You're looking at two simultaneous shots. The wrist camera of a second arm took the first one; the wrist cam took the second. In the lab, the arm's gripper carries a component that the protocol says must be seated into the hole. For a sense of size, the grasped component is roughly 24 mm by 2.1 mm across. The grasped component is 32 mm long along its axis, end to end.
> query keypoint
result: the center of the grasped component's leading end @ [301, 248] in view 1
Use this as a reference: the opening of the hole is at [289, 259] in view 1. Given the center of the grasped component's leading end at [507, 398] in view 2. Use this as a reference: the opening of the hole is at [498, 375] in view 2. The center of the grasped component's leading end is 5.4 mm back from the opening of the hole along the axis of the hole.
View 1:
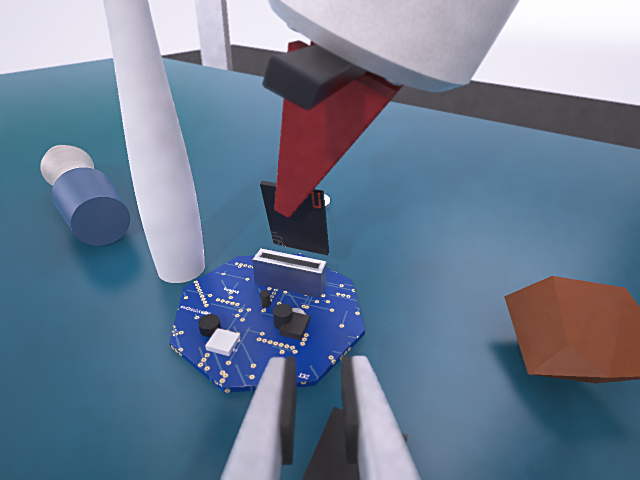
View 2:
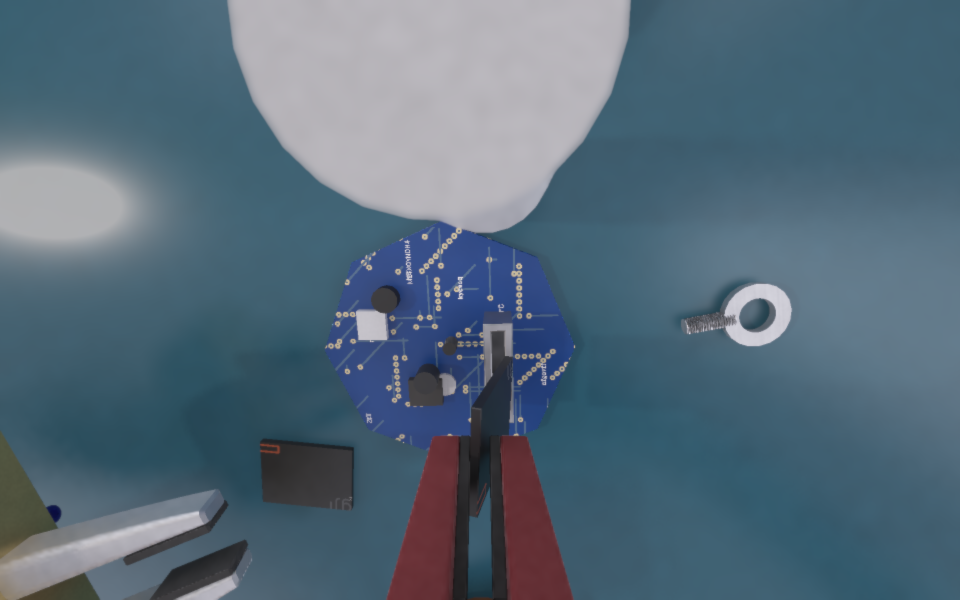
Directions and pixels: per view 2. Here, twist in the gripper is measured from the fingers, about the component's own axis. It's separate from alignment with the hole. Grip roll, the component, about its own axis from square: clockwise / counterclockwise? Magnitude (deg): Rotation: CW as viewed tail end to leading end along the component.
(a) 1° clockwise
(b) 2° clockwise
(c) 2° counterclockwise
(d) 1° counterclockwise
b

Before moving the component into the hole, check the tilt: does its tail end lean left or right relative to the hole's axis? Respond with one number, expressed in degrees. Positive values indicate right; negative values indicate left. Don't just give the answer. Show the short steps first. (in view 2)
Leading end at [507, 398]
30 mm back along its center line: [476, 458]
If it were straight, that would be at [510, 466]
The difference has a component of 33.3 px left
At about 4.96 px/mm, that's 33.3 / 4.96 = 6.7 mm
Its tail end leans asin(6.7 / 30) = 13° that way, so its leading end points right
Answer: -13

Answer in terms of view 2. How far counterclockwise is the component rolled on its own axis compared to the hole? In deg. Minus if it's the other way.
-3

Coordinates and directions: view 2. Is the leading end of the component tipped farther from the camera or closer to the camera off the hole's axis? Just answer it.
Farther

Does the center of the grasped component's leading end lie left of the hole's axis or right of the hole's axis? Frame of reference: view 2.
Right

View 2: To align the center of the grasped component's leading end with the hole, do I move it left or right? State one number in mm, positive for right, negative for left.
-2.2

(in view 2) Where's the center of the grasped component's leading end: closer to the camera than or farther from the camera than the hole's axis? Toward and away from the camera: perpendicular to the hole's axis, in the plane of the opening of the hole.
Farther

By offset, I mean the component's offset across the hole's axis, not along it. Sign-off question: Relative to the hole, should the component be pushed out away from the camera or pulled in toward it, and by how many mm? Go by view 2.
In toward the camera, 4.3 mm
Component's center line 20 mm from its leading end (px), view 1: [295, 212]
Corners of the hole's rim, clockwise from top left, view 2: [491, 332], [504, 331], [506, 416], [493, 416]
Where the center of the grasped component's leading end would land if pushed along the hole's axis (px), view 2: [506, 389]
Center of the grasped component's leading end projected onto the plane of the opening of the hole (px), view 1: [301, 258]

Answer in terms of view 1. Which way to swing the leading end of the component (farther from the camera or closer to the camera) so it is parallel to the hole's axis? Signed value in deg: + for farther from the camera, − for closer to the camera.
-11

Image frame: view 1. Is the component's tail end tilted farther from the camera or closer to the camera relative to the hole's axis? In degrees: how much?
Closer, 11°

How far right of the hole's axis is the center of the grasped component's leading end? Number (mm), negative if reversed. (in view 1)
4.8

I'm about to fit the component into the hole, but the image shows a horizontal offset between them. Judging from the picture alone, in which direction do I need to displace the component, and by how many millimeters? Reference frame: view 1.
Left, 4.8 mm.
